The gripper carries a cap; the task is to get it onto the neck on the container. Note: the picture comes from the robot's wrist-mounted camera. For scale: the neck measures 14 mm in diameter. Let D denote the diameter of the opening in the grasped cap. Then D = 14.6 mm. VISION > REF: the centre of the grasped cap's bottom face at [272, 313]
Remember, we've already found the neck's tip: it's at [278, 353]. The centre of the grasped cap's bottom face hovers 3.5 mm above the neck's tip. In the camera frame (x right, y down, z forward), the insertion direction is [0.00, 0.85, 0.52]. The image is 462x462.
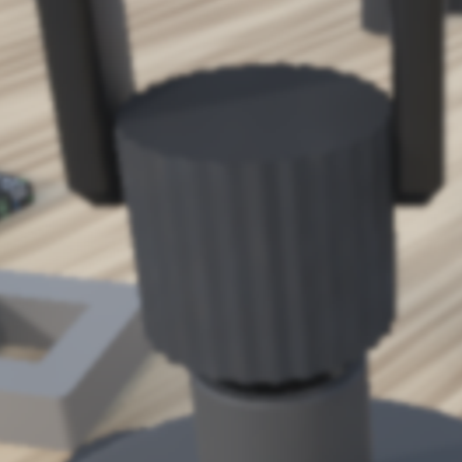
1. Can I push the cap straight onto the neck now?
Yes. It's lined up and straight, so slide it straight on.
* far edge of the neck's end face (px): [274, 308]
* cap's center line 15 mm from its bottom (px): [257, 127]
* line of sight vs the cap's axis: 60.0 degrees
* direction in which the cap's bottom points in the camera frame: [0.00, 0.85, 0.52]
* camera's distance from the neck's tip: 9.8 cm
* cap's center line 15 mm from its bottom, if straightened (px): [257, 128]
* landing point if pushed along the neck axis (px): [275, 352]
